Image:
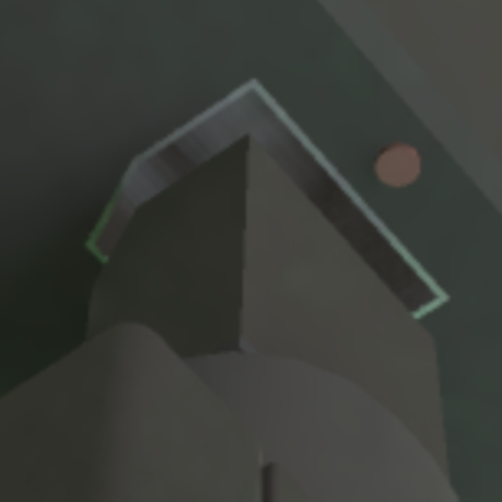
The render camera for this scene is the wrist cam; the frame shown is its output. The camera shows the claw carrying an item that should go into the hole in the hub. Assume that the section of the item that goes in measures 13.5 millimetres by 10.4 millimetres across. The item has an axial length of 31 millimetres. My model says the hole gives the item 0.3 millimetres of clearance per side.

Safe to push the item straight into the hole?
Yes. It's lined up and straight, so slide it straight in.
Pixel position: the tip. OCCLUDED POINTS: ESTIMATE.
(250, 294)
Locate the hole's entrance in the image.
(253, 255)
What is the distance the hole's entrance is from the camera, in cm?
9.1 cm
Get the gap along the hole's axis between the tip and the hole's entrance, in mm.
2.9
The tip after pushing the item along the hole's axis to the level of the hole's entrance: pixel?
(252, 255)
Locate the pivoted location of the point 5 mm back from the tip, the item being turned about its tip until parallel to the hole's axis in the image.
(248, 368)
